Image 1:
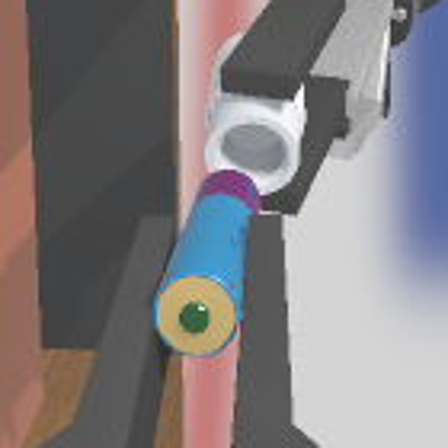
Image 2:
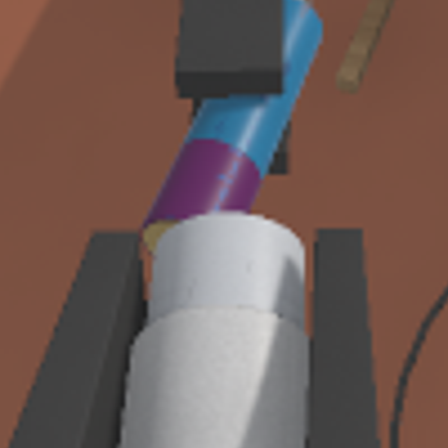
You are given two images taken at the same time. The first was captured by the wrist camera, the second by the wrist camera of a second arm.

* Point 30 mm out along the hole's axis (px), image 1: (244, 251)
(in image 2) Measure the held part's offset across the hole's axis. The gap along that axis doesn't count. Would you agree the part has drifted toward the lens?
No
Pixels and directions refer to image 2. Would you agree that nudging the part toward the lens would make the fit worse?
No
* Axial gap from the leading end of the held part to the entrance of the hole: 5.0 mm
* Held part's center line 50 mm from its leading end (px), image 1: (195, 315)
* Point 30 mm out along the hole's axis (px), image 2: (238, 95)
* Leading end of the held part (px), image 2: (182, 249)
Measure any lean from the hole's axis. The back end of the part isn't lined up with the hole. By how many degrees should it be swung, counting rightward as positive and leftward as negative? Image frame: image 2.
-17.7°
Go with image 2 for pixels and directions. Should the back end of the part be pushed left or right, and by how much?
Left, 17.7°
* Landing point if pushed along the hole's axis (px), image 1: (230, 185)
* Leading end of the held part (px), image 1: (228, 199)
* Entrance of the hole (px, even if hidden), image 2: (229, 257)
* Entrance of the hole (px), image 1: (251, 156)
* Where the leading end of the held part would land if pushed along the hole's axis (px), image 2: (179, 280)
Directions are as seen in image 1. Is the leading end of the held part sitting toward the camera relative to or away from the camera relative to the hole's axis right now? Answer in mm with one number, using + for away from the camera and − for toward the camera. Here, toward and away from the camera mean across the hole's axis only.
+8.5
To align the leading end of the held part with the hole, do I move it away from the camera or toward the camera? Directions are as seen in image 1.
Toward
